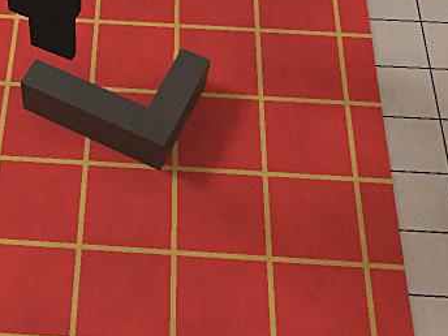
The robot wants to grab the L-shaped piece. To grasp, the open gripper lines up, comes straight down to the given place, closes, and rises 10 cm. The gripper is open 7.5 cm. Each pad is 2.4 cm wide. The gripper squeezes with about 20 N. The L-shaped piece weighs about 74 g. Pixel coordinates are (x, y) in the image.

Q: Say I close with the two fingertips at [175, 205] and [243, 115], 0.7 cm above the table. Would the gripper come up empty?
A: Yes
